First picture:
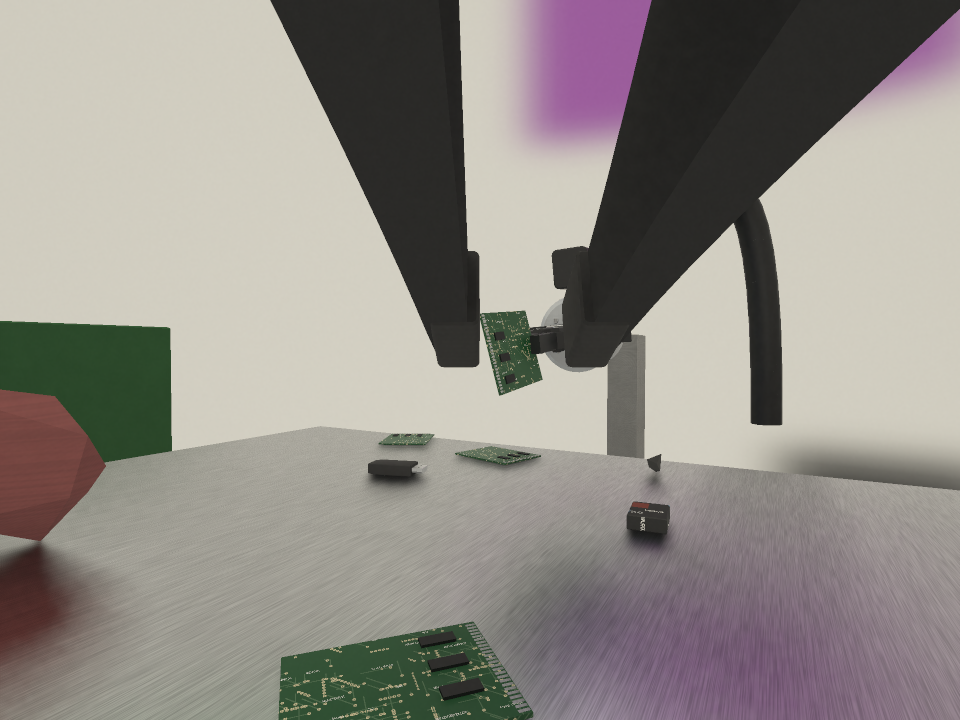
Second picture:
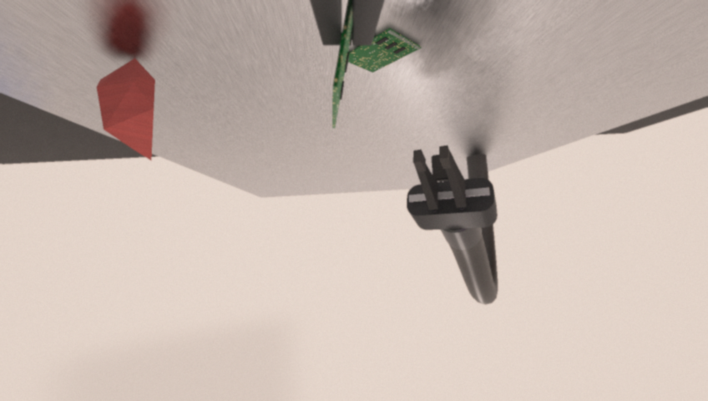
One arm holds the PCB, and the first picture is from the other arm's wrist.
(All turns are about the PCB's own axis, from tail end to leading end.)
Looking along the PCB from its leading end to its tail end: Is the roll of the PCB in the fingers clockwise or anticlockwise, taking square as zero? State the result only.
Anticlockwise

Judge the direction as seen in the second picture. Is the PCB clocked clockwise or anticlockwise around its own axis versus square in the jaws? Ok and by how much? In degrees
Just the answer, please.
Clockwise, 10°

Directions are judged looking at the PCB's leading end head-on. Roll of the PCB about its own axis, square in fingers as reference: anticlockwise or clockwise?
Anticlockwise
